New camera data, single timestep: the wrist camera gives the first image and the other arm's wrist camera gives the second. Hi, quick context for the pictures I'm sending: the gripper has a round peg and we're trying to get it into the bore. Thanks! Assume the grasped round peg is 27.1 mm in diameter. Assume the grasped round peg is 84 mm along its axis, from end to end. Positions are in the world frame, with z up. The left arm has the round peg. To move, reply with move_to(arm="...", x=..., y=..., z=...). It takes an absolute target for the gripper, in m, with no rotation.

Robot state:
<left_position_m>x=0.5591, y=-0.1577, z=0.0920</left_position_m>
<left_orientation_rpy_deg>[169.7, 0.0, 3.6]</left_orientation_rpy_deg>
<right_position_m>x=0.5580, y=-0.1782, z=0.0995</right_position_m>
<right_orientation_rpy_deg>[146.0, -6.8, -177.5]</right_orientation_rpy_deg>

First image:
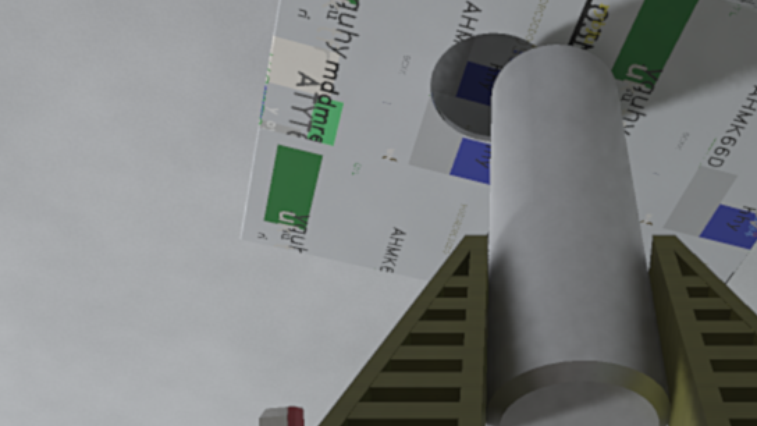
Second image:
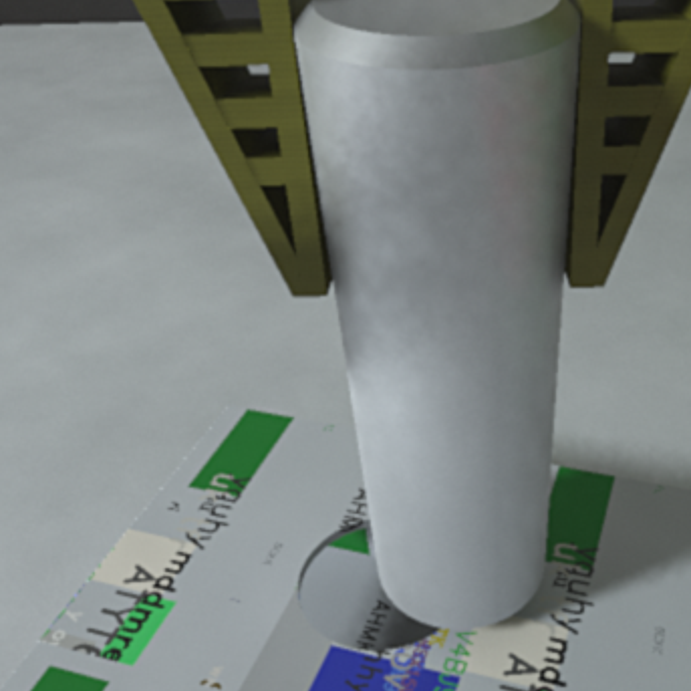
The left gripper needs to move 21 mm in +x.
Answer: move_to(arm="left", x=0.5801, y=-0.1577, z=0.0920)
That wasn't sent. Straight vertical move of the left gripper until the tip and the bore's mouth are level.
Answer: move_to(arm="left", x=0.5591, y=-0.1577, z=0.0901)
